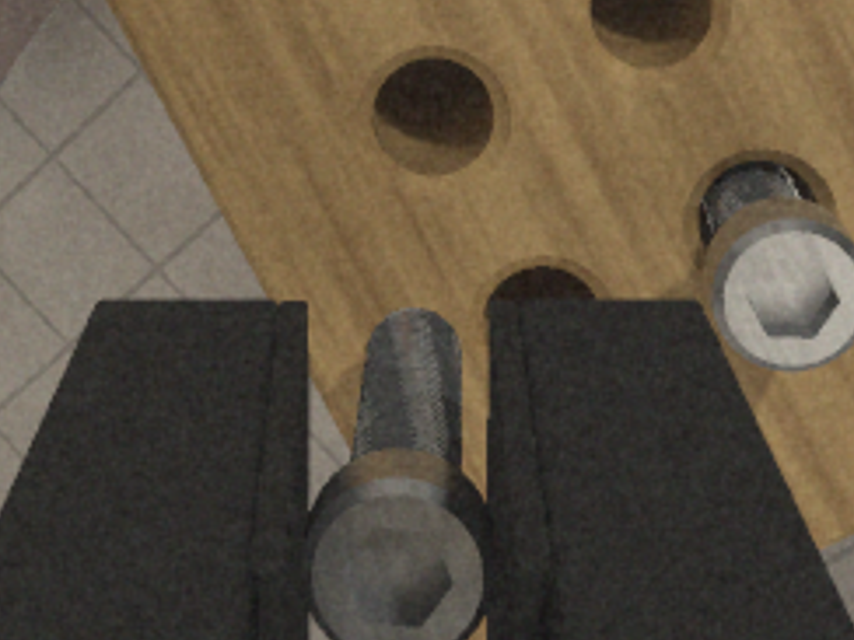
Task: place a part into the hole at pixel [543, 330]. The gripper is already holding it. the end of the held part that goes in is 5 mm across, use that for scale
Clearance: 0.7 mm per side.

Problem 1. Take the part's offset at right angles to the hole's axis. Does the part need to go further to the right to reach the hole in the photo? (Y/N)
Y
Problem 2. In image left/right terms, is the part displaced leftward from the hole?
Yes
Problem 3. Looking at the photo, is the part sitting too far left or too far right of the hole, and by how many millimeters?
Too far left, 7 mm
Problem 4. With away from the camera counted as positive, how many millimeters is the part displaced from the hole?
-1 mm
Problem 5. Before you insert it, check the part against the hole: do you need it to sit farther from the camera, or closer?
Farther
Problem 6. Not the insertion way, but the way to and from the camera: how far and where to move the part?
1 mm farther from the camera
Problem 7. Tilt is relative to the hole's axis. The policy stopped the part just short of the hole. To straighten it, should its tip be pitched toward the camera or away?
Its tip should be pitched toward the camera.
